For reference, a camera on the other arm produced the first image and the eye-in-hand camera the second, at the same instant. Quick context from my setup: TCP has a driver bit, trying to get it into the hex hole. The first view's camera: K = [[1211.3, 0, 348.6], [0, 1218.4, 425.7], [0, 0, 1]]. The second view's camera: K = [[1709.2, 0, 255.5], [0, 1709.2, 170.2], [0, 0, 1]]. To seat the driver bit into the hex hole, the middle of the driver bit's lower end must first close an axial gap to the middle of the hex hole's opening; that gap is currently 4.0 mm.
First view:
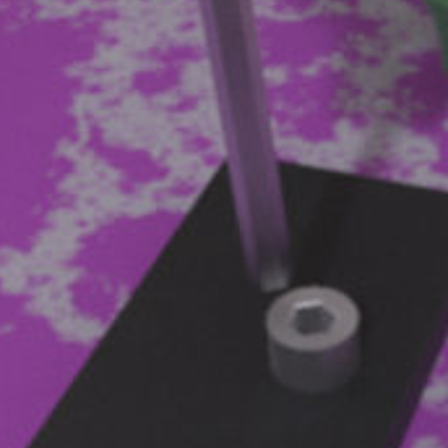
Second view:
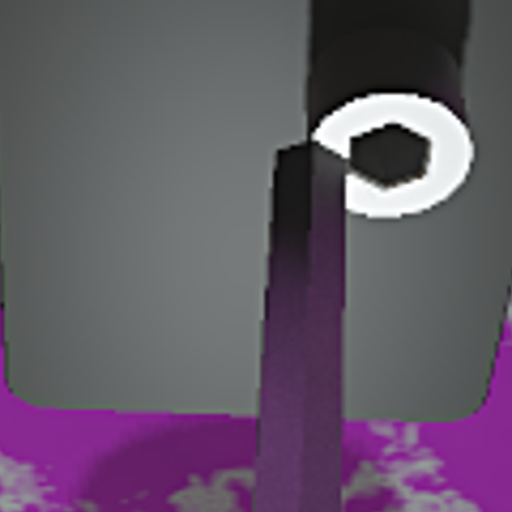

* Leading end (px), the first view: (272, 279)
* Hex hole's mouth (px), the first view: (312, 317)
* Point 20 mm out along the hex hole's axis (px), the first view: (304, 209)
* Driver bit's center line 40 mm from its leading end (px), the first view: (230, 32)
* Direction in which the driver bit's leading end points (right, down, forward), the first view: [0.08, 0.68, 0.73]
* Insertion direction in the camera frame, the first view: [0.03, 0.67, 0.74]
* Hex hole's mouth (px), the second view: (389, 156)
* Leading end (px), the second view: (309, 166)
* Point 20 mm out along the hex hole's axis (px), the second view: (405, 335)
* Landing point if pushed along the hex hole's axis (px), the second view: (308, 133)
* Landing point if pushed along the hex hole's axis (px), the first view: (274, 299)
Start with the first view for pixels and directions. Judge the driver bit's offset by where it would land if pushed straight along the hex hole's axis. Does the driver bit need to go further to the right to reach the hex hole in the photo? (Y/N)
Y
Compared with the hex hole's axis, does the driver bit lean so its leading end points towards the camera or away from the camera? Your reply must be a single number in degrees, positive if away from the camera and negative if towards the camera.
-1
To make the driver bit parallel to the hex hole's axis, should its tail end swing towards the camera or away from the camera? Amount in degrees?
Towards, 1 degree
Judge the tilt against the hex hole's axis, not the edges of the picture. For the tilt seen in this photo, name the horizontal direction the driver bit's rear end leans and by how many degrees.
Left, 3°
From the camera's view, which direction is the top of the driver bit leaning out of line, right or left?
Left
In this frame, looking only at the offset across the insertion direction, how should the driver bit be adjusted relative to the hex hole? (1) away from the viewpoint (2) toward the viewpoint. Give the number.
2
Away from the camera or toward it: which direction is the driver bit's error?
Away from the camera.
